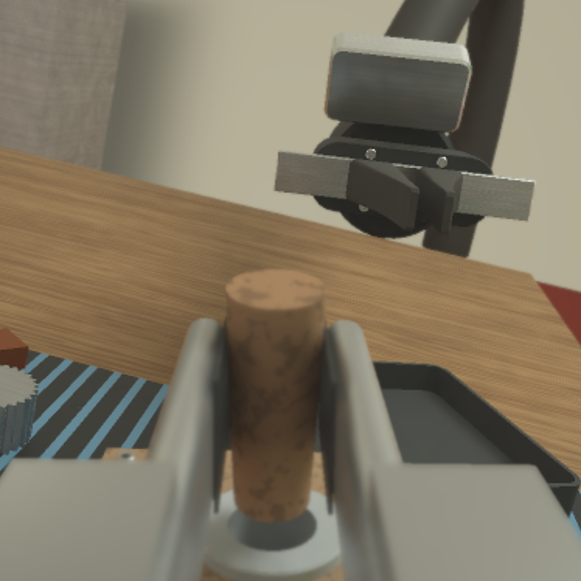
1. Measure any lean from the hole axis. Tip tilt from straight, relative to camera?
6° away from the camera.

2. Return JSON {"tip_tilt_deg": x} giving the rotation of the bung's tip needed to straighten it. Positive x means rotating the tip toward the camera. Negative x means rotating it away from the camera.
{"tip_tilt_deg": 6}
